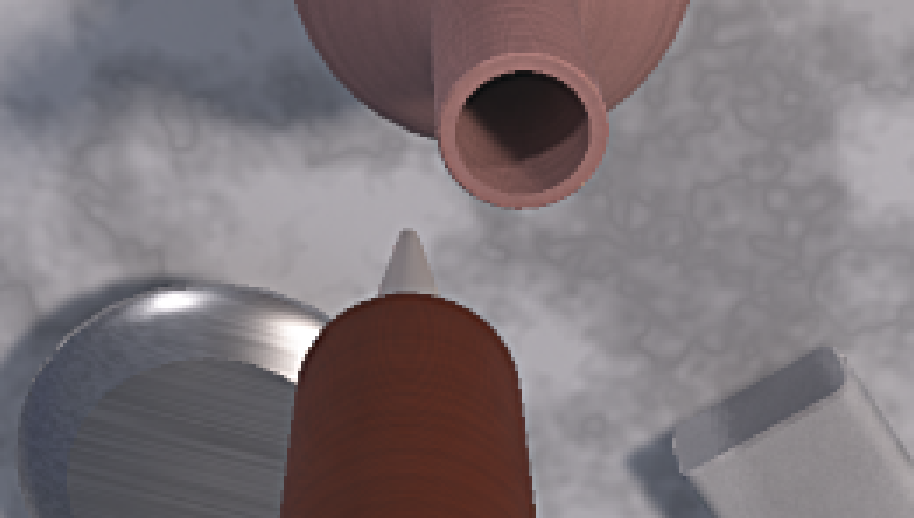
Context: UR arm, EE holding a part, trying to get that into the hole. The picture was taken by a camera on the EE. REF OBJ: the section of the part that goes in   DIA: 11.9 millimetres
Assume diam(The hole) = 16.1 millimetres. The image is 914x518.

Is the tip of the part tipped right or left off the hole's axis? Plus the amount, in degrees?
0°
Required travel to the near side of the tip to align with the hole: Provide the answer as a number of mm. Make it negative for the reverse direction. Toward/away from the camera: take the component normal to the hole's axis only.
6.1
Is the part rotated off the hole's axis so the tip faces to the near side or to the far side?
far side
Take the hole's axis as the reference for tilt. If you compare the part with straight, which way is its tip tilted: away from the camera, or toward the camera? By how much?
Away from the camera, 4 degrees
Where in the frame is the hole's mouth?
(522, 133)
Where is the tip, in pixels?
(408, 238)
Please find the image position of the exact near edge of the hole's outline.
(517, 70)
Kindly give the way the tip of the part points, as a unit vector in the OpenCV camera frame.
[0.01, -0.25, 0.97]
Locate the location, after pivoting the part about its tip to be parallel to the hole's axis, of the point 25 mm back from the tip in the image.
(411, 354)
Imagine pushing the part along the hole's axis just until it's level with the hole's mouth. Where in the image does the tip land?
(407, 190)
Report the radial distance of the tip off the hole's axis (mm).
15.6 mm
